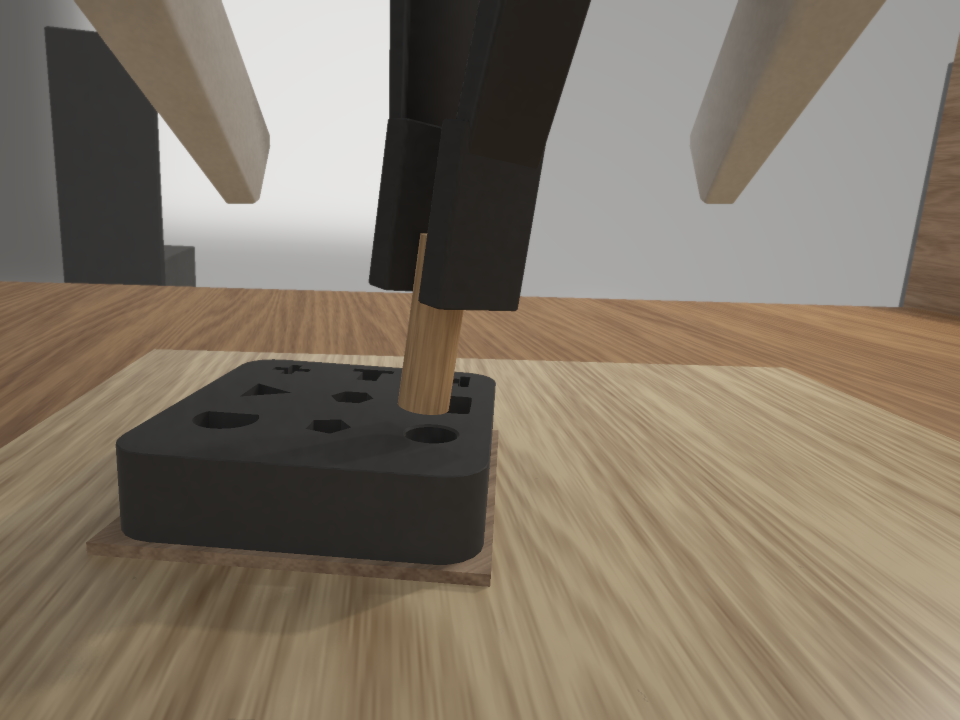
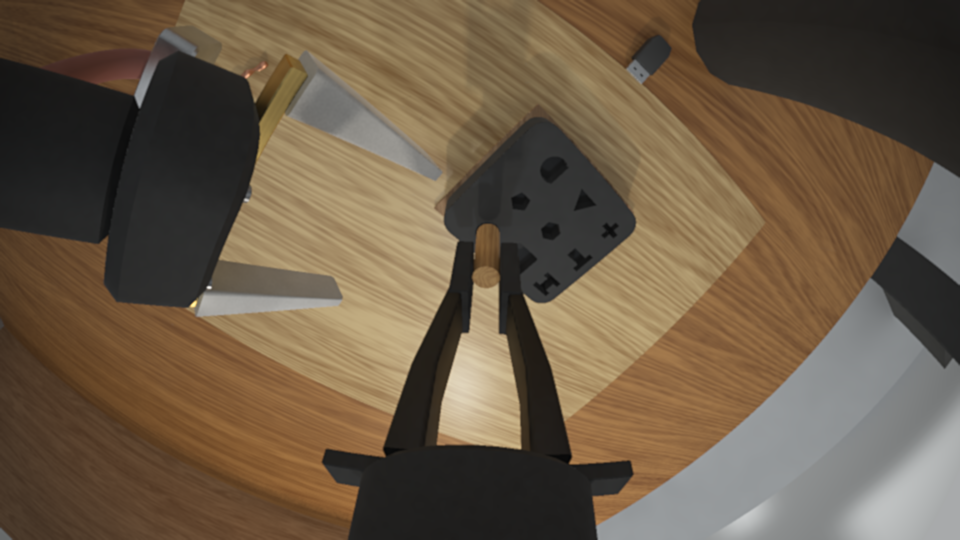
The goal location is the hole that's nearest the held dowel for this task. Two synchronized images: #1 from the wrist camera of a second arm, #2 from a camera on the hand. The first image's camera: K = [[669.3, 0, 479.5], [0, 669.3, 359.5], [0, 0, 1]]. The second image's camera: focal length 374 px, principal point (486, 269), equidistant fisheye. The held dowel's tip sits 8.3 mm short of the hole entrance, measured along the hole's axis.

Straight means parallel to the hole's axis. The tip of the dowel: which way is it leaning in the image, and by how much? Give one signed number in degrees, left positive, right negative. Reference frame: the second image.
-4°
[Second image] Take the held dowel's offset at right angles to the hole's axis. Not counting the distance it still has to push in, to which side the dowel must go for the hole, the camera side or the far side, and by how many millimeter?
To the far side, 3 mm.
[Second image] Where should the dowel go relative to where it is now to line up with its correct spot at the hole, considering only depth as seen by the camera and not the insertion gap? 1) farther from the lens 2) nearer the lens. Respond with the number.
1
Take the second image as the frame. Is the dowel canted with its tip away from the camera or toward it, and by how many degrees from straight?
Tip toward the camera, 4°
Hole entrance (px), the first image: (431, 433)
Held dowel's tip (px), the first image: (423, 406)
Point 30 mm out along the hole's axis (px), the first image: (436, 325)
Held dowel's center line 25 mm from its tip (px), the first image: (436, 315)
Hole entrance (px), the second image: (487, 232)
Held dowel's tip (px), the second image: (488, 233)
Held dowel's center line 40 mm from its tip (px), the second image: (486, 271)
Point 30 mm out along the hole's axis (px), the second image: (489, 255)
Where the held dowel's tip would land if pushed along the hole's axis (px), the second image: (487, 228)
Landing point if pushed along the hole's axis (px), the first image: (422, 435)
